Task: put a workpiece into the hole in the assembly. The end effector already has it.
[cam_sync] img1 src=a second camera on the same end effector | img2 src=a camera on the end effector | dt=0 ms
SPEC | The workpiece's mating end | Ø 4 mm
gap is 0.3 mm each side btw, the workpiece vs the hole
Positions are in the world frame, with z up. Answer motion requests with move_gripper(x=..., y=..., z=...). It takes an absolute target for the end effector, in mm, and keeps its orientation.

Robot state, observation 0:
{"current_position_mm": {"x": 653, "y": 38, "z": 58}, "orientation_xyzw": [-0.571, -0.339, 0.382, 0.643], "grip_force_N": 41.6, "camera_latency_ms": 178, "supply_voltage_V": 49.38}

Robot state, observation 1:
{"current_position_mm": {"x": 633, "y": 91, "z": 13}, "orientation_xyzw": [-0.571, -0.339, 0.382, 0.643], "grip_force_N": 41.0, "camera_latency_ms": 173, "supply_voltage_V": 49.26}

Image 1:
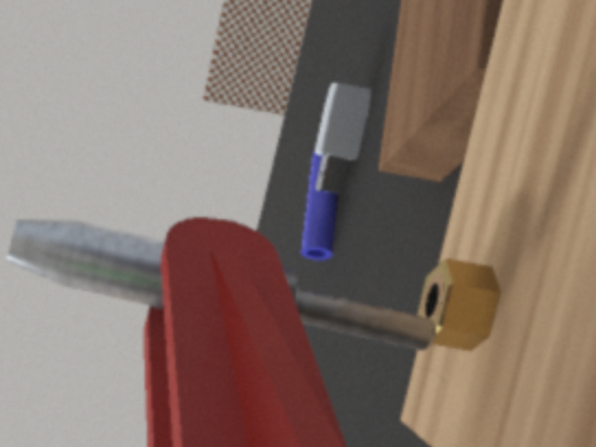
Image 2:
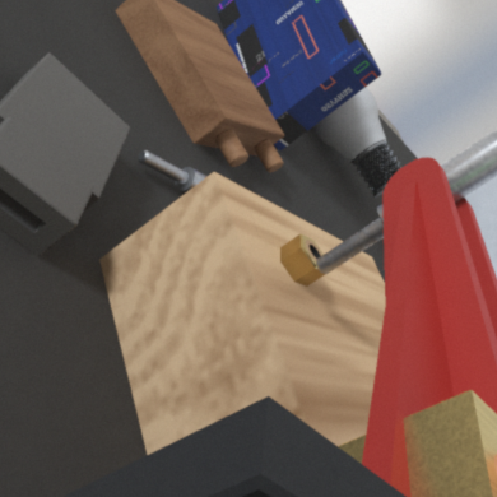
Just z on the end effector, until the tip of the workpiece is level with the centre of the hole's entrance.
move_gripper(x=633, y=91, z=12)
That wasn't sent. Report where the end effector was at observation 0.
{"x": 653, "y": 38, "z": 58}
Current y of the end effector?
91
